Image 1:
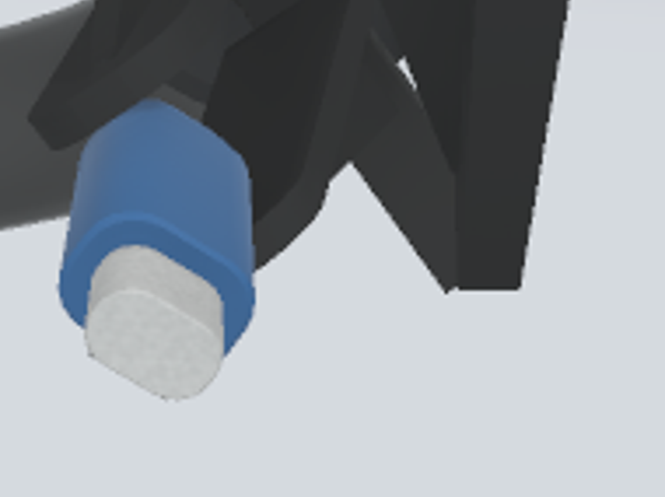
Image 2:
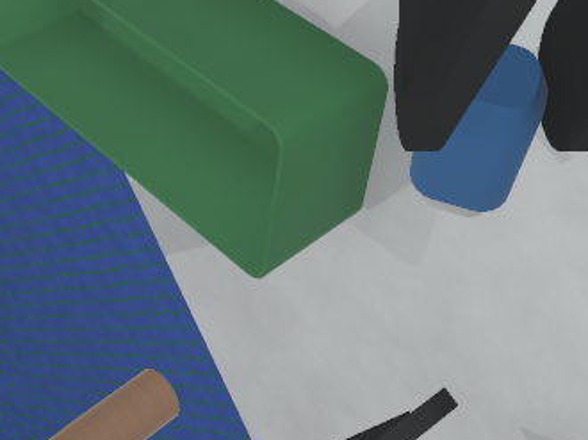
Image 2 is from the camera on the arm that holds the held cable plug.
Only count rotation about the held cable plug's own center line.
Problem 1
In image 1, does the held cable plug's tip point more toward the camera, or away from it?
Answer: Toward
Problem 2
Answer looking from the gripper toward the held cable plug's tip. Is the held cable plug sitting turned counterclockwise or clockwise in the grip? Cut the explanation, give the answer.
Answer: Clockwise
